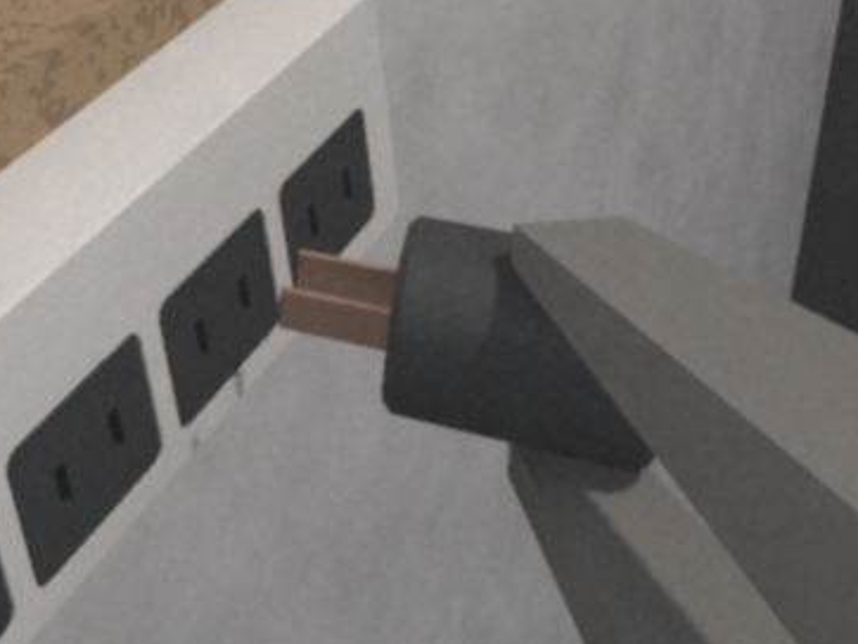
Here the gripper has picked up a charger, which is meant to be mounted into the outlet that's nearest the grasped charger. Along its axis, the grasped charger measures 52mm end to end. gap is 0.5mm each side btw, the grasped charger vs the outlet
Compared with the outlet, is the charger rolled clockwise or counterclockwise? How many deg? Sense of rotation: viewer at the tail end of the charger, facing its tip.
12° clockwise
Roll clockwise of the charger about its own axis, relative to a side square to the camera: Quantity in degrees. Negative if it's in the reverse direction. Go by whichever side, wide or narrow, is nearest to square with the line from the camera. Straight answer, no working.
-29
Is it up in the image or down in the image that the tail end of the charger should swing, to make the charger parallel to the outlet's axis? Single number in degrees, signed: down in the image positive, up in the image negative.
5
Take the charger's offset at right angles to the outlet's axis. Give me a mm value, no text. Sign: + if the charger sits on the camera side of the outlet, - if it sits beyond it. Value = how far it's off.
5.3
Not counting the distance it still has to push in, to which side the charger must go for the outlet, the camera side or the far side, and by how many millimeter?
To the far side, 5.3 mm.
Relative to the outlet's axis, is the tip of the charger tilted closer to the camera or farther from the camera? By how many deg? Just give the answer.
20° closer
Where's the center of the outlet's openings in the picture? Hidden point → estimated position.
(223, 316)
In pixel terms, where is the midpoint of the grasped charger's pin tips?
(288, 286)
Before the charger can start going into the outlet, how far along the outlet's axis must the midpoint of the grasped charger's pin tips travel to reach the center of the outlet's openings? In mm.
12.7 mm
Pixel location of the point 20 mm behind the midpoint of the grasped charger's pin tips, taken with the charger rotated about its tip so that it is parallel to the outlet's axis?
(409, 322)
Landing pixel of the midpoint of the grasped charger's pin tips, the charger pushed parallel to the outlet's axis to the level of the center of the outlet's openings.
(219, 266)
